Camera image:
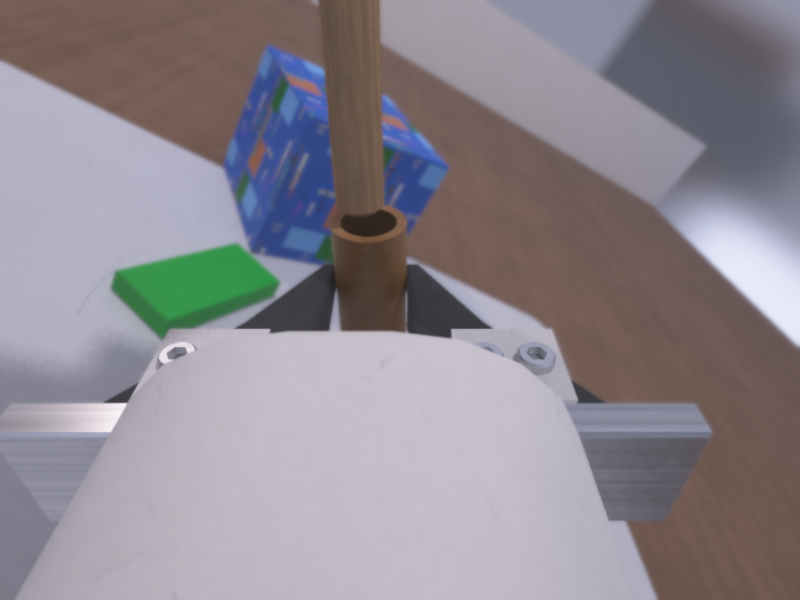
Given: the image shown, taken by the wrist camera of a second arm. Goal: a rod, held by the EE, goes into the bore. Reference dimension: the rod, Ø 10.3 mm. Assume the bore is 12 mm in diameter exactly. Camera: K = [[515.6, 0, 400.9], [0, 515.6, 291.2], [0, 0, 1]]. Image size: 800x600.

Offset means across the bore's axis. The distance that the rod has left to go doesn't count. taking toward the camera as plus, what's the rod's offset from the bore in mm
-3 mm
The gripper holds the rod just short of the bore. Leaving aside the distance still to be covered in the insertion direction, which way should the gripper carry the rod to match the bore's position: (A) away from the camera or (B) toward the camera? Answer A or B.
B
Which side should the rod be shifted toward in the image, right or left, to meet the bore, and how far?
Right, 2 mm
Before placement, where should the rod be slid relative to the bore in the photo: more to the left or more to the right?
It should be slid more to the right.
